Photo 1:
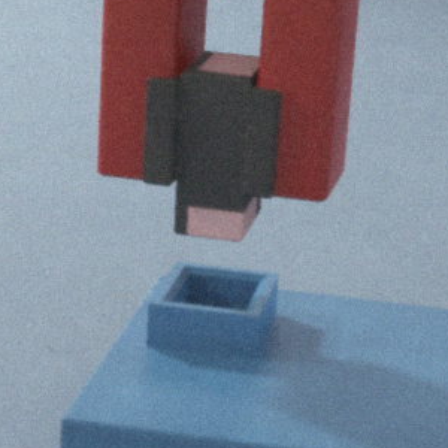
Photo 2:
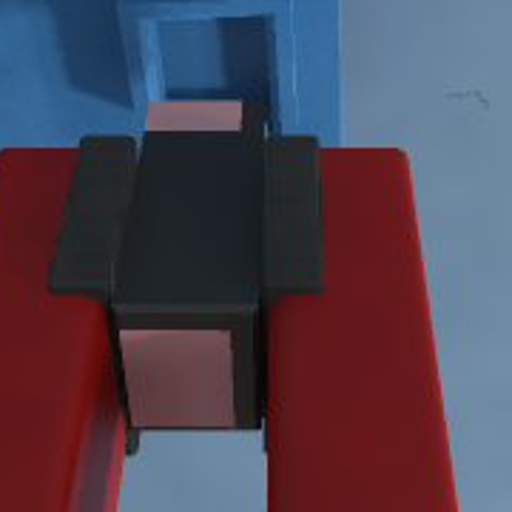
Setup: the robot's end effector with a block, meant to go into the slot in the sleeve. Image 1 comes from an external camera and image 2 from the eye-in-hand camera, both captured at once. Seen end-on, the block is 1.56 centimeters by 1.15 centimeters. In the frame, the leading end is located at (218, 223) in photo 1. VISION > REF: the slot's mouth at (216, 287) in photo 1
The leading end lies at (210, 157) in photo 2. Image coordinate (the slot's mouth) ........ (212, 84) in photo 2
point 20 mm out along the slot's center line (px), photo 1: (223, 175)
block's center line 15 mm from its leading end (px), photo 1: (222, 139)
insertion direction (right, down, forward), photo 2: [0.00, -0.61, 0.79]

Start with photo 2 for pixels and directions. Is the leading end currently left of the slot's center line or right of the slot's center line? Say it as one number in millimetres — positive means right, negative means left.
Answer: 1
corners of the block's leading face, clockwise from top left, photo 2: (155, 101), (260, 101), (262, 209), (165, 209)

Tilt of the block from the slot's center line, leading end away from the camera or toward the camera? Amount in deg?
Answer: away, 4°

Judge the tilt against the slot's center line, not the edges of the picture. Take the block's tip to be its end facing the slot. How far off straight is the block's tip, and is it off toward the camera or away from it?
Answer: 4°, away from the camera
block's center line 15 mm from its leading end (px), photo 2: (200, 261)
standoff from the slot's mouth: 11 mm
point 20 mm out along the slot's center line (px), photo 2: (200, 213)

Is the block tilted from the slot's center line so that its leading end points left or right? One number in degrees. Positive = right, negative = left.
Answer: 0
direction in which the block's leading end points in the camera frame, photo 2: [0.00, -0.56, 0.83]

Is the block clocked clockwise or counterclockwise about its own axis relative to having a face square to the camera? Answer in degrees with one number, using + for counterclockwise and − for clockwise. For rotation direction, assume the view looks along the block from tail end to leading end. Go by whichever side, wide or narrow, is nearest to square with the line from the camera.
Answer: 7

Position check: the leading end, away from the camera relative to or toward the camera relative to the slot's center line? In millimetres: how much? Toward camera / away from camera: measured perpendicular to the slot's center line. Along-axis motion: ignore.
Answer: away, 1 mm

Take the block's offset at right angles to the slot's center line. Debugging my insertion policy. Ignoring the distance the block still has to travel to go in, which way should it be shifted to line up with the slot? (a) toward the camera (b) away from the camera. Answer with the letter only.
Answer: a
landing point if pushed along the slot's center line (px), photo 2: (216, 89)
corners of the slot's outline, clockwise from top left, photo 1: (189, 268), (260, 276), (244, 308), (169, 299)

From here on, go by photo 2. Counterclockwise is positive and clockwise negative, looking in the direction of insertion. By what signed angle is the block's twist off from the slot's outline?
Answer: -3°

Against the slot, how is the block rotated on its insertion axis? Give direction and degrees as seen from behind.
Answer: Clockwise 3°
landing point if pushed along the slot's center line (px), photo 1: (214, 285)
